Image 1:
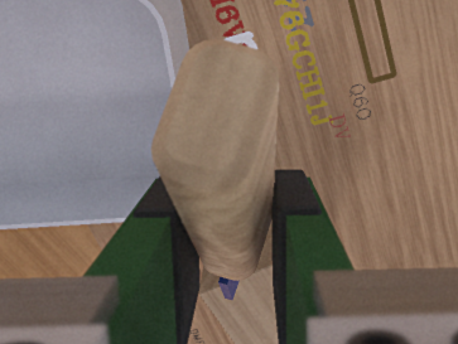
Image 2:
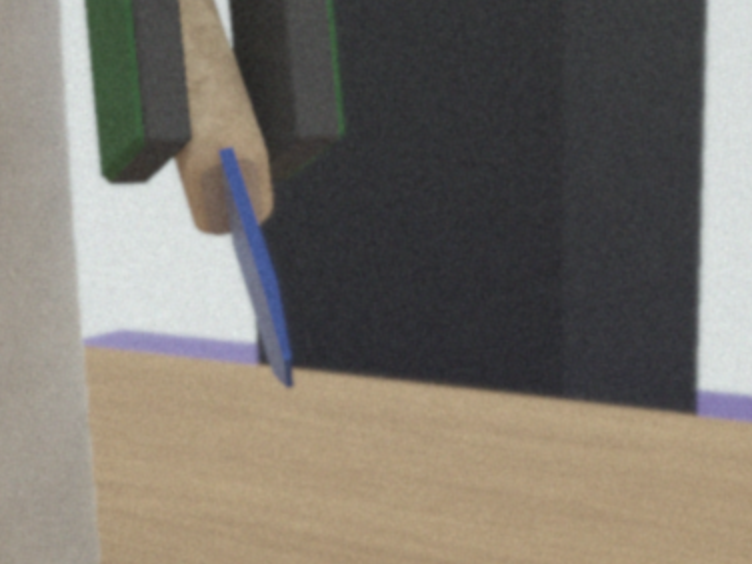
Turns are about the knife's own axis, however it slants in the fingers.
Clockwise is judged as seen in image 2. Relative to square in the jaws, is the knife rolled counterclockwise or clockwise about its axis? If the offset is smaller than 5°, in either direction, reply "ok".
counterclockwise
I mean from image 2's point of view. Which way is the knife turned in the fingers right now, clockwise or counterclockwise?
counterclockwise
